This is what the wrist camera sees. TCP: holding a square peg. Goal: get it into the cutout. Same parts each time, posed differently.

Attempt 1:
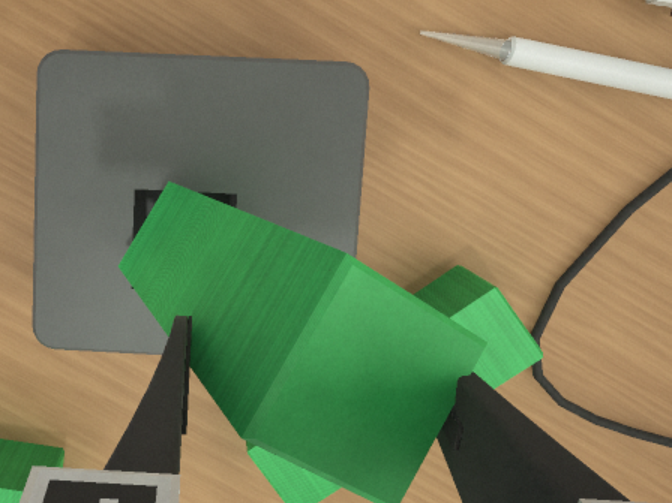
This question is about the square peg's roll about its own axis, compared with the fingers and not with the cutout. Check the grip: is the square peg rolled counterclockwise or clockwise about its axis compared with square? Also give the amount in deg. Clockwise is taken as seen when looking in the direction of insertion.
clockwise, 29 deg
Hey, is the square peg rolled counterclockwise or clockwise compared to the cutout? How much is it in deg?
clockwise, 30 deg
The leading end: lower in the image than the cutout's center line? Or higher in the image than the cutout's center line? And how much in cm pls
0.00 cm
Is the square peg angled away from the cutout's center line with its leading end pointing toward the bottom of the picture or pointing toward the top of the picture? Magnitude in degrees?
down, 1 deg
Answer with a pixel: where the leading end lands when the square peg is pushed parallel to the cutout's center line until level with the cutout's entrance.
(183, 241)
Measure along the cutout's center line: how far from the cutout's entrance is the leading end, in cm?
Hard to tell from nearly end-on: about 0.00 to 1.20 cm. A look from the side would settle it.

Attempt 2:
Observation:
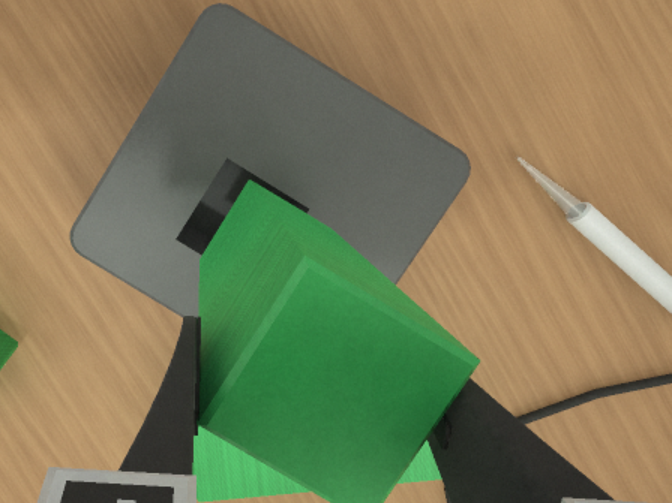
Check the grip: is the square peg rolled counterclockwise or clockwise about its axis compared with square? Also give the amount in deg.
clockwise, 28 deg
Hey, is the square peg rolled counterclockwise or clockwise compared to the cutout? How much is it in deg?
counterclockwise, 1 deg
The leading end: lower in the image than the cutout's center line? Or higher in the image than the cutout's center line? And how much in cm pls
lower, 0.38 cm
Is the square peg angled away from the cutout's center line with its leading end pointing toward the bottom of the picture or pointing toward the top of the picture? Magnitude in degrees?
down, 1 deg
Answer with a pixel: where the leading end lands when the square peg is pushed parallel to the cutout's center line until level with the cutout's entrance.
(260, 234)
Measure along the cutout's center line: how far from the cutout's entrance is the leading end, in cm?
Hard to tell from nearly end-on: about 0.00 to 2.00 cm. A look from the side would settle it.

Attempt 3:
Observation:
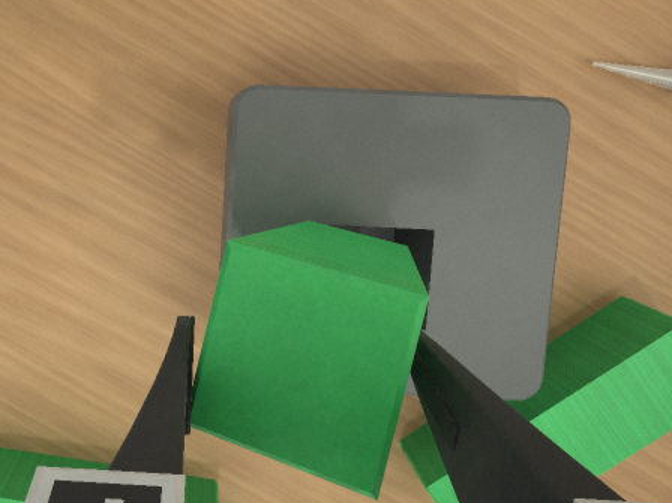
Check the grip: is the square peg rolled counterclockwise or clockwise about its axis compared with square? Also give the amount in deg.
clockwise, 11 deg
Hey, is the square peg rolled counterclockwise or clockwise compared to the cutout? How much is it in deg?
clockwise, 10 deg
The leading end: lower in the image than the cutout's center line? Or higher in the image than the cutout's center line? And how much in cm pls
higher, 0.09 cm
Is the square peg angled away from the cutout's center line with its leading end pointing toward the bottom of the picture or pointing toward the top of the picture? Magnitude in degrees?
down, 8 deg
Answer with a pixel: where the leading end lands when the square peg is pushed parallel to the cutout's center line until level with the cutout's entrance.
(341, 274)
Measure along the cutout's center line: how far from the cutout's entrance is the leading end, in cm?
0.60 cm

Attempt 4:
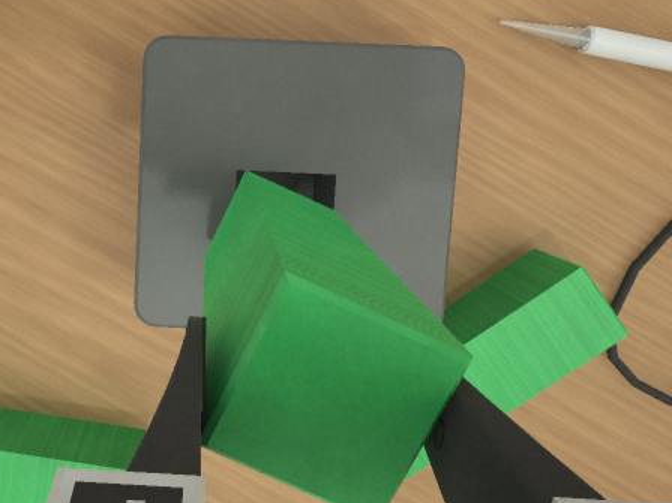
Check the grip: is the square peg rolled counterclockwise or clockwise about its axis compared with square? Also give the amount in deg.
clockwise, 22 deg
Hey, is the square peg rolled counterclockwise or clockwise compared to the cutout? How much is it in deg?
clockwise, 22 deg
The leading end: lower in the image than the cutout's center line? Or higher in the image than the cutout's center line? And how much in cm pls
lower, 0.17 cm
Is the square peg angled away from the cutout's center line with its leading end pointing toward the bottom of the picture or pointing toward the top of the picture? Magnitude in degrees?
up, 3 deg
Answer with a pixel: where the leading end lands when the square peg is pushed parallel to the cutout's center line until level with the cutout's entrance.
(264, 225)
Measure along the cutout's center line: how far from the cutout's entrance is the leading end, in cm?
Hard to tell from nearly end-on: about 0.00 to 1.70 cm. A look from the side would settle it.

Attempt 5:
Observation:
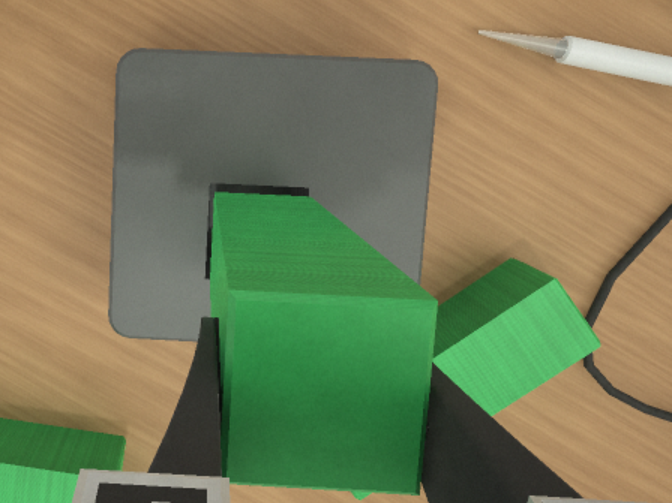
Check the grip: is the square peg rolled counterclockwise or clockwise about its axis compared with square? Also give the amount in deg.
0 deg
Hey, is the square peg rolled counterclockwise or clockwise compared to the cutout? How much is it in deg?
0 deg
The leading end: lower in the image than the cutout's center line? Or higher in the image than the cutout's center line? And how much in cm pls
0.00 cm
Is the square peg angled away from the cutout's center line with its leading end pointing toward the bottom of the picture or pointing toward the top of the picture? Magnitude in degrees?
0 deg
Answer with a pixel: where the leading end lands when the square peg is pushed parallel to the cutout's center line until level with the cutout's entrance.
(256, 234)
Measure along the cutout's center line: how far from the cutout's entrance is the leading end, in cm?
Hard to tell from nearly end-on: about 0.00 to 1.70 cm. A look from the side would settle it.
